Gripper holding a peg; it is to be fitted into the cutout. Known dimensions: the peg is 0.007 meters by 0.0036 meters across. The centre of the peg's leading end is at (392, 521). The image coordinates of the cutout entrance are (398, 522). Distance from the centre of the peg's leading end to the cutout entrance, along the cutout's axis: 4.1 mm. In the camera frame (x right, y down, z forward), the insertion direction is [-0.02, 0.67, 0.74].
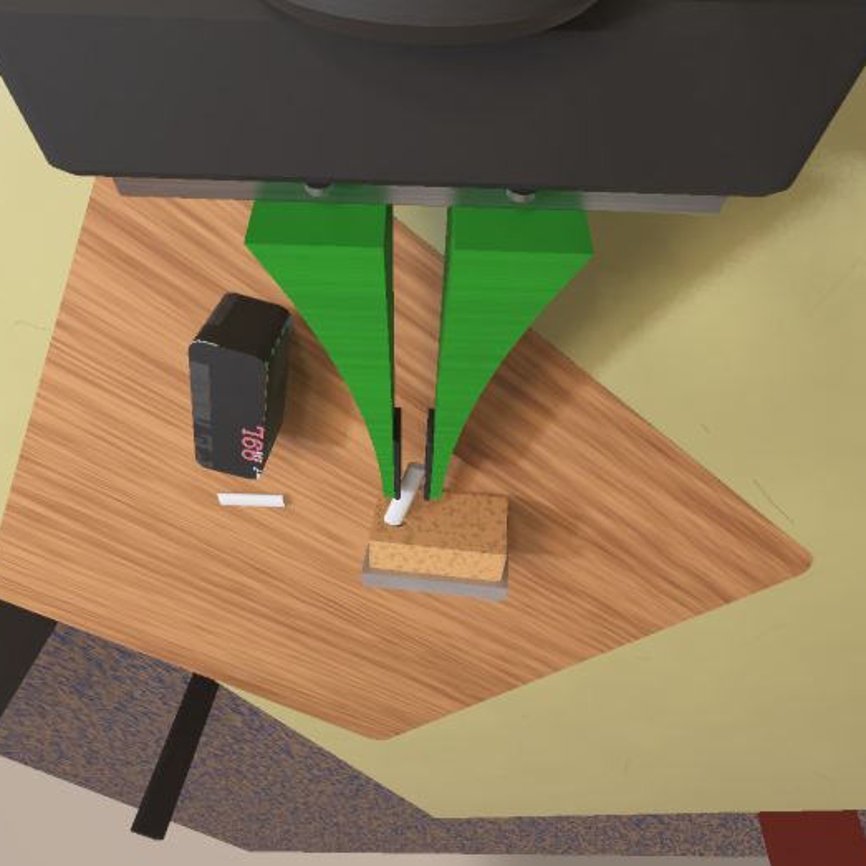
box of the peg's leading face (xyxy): [383, 517, 401, 525]
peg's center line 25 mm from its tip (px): (413, 475)
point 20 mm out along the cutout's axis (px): (398, 486)
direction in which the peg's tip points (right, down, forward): [-0.33, 0.66, 0.68]
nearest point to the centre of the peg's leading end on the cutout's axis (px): (398, 515)
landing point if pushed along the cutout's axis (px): (392, 528)
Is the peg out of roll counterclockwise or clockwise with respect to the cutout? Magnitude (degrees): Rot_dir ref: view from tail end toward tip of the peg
Unclear from this view: probably between 8° clockwise and 21° counterclockwise. A closer look or another angle would help.
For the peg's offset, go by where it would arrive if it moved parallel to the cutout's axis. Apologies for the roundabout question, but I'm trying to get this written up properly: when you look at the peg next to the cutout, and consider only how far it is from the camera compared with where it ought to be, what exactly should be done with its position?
Move it farther from the camera
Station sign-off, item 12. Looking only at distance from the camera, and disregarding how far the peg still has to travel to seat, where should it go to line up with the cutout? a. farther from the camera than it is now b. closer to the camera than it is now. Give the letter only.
a
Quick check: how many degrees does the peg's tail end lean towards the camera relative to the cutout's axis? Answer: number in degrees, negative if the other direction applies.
-2
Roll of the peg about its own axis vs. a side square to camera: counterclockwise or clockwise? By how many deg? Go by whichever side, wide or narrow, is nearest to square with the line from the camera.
Unclear from this view: somewhere between 1° clockwise and 28° counterclockwise. A closer look or another angle would help.
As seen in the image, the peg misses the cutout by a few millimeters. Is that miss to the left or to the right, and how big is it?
To the left, 2 mm
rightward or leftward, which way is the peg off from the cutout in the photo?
leftward
